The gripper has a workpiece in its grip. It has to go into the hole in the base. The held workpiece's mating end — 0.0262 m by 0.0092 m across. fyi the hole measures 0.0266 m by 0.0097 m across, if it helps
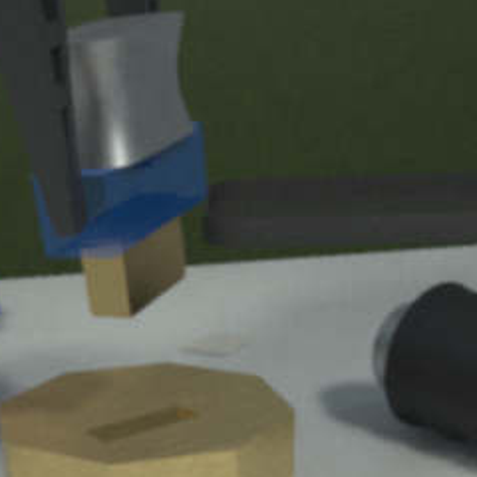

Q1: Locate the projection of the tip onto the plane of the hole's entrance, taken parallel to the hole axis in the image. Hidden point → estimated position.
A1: [146, 426]
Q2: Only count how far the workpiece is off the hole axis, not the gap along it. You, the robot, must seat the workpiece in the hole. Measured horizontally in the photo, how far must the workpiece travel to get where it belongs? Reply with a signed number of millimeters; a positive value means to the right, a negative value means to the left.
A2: -0.8 mm
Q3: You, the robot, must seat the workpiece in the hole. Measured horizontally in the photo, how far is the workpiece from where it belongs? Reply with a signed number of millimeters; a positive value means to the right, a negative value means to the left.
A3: +0.8 mm
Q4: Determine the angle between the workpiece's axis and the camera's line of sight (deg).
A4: 73
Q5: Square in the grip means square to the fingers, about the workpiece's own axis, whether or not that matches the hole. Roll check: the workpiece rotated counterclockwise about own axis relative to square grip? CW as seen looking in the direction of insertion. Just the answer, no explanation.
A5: no
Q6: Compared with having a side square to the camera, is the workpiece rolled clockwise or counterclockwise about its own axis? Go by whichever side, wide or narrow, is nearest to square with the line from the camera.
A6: clockwise
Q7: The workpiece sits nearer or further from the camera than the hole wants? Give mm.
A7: Nearer, 2.3 mm.
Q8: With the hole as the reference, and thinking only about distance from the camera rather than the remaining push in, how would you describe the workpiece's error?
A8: Closer to the camera than the target
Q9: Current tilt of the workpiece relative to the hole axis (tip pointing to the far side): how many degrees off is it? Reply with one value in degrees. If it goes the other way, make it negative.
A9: +4
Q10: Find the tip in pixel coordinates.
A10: [140, 296]
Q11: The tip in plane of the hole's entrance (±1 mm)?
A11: no
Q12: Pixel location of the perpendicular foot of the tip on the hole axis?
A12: [136, 294]
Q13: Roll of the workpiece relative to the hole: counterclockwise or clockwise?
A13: counterclockwise
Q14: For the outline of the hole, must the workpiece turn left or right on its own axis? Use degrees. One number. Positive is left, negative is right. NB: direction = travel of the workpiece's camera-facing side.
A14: +28
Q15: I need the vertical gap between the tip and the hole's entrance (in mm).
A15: 28.3
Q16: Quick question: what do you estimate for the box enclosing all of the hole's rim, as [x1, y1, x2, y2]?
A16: [81, 404, 202, 443]
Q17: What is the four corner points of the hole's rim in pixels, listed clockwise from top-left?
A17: [81, 431], [178, 404], [202, 415], [104, 443]
